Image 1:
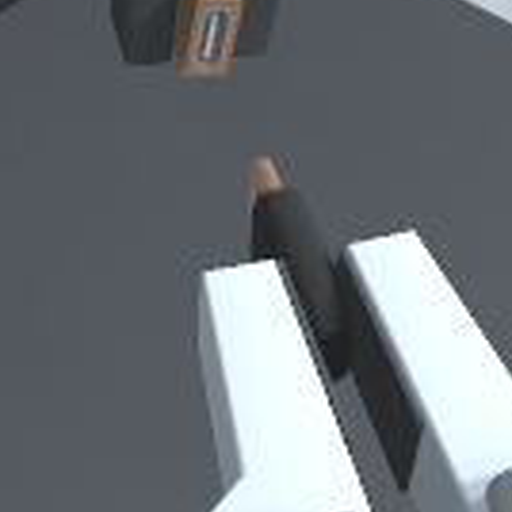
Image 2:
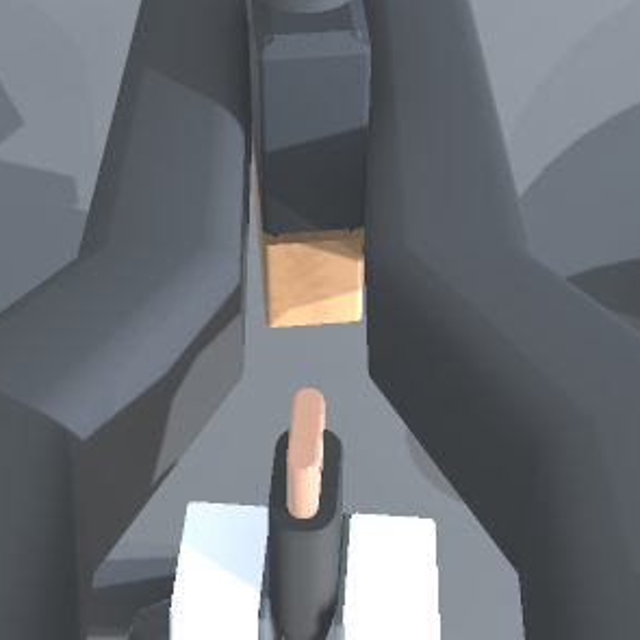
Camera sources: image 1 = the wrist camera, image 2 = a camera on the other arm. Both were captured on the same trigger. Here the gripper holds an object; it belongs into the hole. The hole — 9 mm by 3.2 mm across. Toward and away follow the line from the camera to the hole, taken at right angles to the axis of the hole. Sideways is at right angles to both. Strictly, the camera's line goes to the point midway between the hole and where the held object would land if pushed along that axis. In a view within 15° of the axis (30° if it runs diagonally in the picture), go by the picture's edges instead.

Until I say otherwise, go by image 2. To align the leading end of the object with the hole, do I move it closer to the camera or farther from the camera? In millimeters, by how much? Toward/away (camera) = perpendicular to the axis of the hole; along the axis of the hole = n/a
Closer, 4 mm

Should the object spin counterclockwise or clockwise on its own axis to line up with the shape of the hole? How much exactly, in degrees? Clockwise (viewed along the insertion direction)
Clockwise, 10°

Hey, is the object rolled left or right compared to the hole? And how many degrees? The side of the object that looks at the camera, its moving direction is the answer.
Left, 10°

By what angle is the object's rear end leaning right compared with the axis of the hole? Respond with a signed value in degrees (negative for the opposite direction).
0

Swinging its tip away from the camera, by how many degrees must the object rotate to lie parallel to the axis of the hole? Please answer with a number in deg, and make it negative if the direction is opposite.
-1

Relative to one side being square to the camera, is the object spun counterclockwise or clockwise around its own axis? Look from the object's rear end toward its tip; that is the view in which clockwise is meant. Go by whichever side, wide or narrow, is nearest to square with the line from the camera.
Counterclockwise

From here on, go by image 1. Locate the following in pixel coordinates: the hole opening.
(212, 39)

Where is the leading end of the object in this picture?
(259, 184)

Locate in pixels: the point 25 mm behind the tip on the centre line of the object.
(322, 337)

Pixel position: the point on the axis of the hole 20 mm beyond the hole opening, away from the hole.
(252, 132)

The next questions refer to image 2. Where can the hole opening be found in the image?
(305, 253)

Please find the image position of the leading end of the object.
(305, 427)

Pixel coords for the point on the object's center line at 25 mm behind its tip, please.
(306, 590)

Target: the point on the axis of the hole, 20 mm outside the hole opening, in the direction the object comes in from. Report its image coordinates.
(306, 426)

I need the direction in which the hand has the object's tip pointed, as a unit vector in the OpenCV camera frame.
[0.00, -0.73, -0.68]

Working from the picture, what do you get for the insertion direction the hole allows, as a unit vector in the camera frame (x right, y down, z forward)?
[0.00, -0.72, -0.69]

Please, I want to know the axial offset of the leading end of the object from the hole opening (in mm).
25 mm

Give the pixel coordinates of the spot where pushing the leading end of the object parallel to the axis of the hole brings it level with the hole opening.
(304, 214)

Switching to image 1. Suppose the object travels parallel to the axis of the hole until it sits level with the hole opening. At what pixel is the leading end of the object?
(209, 61)
